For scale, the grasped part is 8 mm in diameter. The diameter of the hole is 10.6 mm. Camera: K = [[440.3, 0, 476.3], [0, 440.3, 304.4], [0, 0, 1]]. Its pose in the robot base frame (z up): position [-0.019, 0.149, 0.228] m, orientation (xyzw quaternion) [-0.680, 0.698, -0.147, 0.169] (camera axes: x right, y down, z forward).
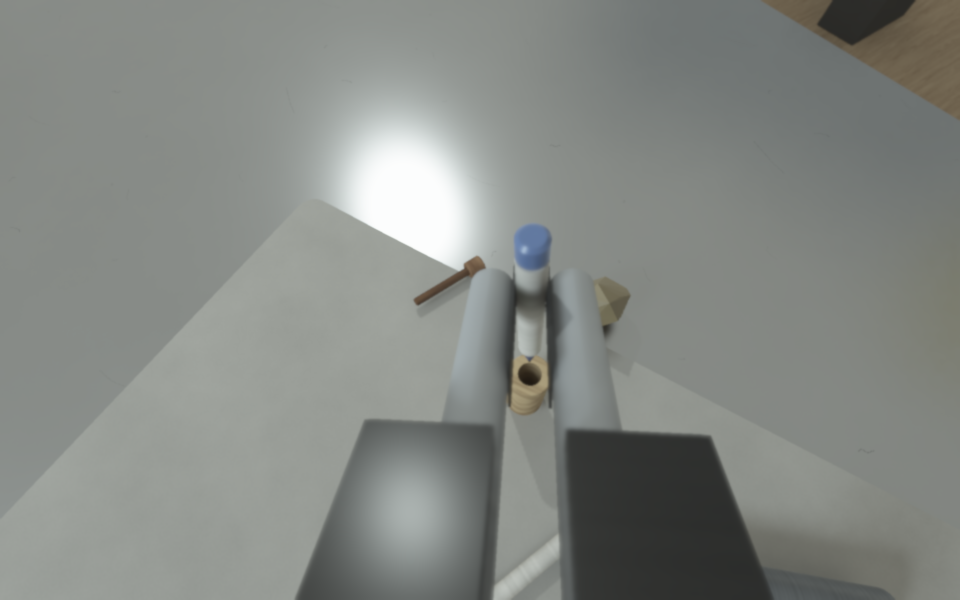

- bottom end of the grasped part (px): [529, 361]
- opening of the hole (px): [529, 374]
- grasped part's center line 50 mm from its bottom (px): [530, 307]
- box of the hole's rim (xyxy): [517, 362, 541, 385]
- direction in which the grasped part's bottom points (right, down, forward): [0.10, 0.42, 0.90]
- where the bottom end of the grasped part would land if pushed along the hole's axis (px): [525, 378]
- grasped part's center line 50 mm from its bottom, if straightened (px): [542, 304]
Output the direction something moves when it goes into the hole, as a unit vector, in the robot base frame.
[0.00, 0.00, -1.00]
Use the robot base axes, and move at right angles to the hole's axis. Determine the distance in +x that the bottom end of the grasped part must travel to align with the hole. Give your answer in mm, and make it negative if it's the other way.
2.1
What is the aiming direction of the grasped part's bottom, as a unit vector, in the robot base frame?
[0.02, -0.07, -1.00]
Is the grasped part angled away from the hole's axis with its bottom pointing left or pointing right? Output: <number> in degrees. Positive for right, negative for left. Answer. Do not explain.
3
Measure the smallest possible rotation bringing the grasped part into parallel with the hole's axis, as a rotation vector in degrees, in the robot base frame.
[4, 1, 0]
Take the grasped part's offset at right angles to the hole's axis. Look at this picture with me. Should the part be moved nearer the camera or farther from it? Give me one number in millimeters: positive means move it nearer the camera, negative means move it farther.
-2.6 mm
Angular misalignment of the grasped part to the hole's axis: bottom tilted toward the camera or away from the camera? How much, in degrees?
away, 2°
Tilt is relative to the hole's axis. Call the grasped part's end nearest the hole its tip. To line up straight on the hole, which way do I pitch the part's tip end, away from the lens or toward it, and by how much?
Toward the lens, 2°
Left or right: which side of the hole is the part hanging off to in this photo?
left
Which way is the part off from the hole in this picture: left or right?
left
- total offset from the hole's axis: 2.9 mm
